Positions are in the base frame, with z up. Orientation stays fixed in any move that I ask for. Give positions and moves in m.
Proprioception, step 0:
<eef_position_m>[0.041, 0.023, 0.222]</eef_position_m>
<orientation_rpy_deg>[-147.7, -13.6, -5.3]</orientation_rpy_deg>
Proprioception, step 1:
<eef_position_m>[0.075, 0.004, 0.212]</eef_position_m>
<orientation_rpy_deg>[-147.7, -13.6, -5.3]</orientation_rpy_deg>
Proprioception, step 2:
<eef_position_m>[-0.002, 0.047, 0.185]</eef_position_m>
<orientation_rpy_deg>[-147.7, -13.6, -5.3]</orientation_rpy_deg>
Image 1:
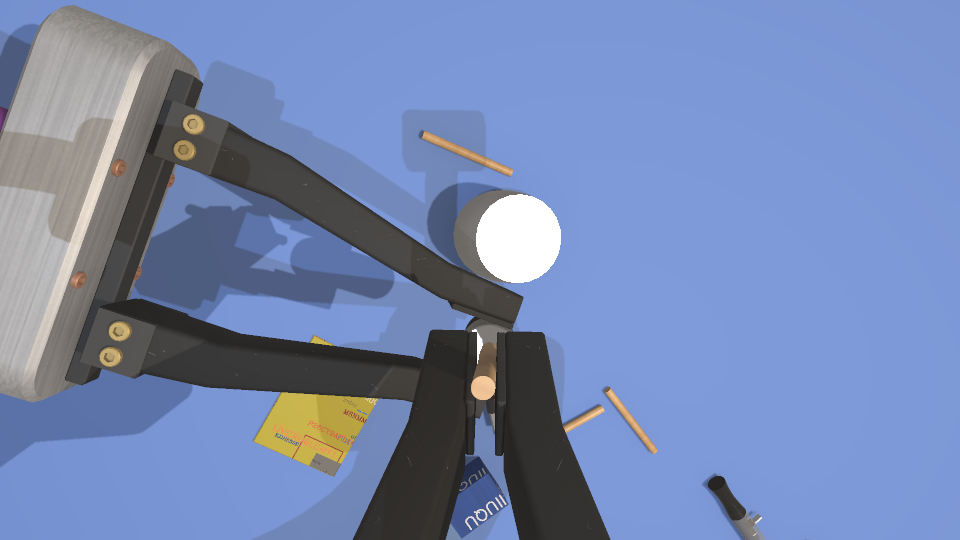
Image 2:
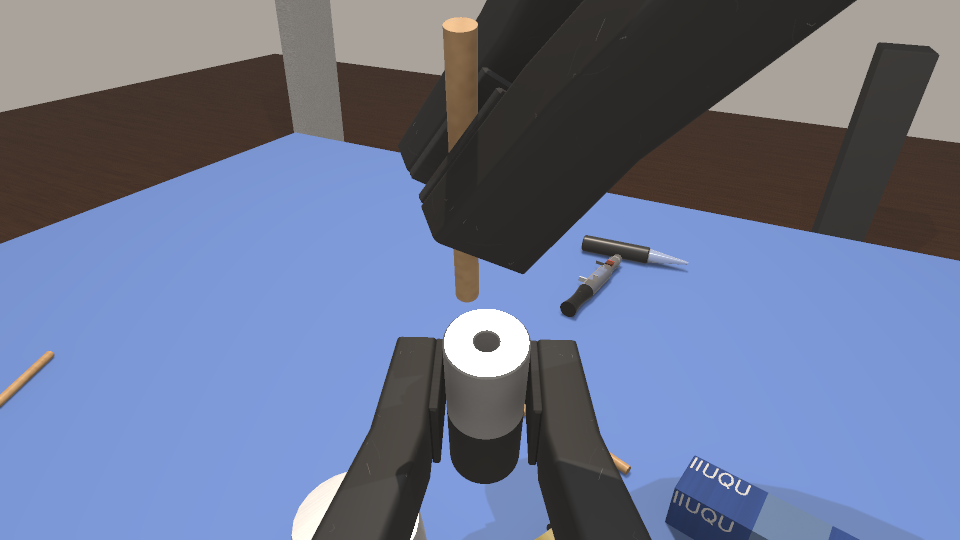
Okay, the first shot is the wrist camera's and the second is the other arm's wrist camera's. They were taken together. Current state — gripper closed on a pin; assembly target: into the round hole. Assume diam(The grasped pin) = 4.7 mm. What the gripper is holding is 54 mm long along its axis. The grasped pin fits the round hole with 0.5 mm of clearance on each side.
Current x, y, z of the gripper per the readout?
[-0.002, 0.047, 0.185]

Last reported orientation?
[-147.7, -13.6, -5.3]
